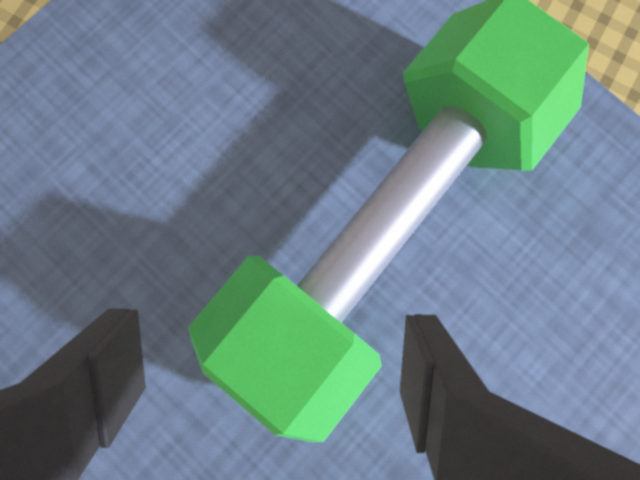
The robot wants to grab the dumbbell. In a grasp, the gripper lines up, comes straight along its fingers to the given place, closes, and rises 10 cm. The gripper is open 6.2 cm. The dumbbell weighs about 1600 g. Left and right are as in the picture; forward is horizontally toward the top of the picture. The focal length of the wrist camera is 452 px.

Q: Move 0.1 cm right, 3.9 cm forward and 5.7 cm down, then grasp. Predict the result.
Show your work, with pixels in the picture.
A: Open fingertips: [207, 228] and [372, 232]
Their height above the table: 5.1 cm
Way in: clear.
Between the pads: nothing. They close 0.2 cm to the side of it.
Answer: The fingers miss it, and close on air.

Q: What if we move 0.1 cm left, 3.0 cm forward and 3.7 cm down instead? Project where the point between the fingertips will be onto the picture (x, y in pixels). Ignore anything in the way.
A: [281, 246]

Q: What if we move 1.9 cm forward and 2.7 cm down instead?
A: [282, 280]
